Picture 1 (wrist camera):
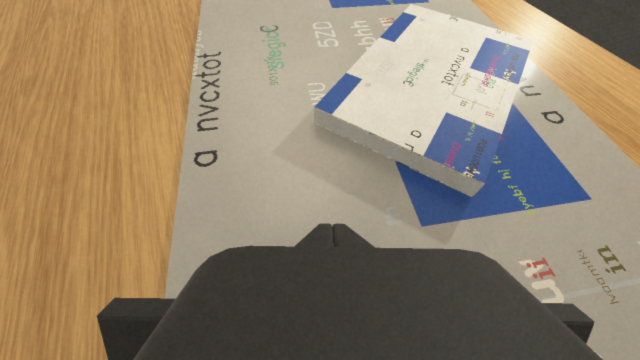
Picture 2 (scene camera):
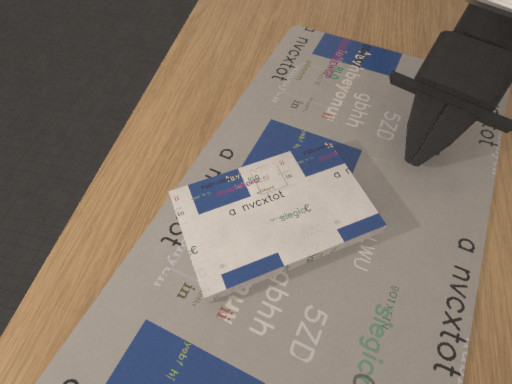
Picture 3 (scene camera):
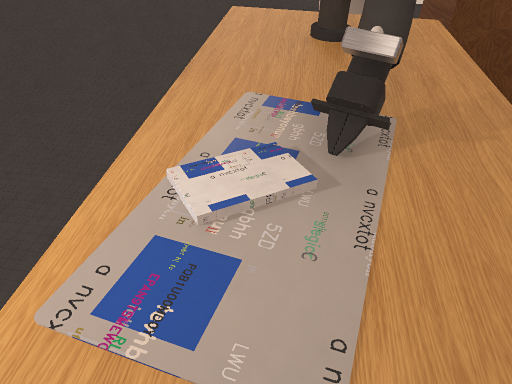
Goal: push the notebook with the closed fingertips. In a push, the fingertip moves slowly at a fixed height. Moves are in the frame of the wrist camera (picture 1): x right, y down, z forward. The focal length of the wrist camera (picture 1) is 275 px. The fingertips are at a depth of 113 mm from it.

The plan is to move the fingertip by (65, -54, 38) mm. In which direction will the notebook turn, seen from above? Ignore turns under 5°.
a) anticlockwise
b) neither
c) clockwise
a

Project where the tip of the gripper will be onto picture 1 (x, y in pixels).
(448, 119)

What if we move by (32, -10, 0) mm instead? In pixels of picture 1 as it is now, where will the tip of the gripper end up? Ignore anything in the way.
(409, 204)

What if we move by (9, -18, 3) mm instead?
(353, 186)

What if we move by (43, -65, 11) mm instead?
(425, 80)

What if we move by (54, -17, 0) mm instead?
(462, 187)

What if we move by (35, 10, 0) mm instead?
(417, 252)
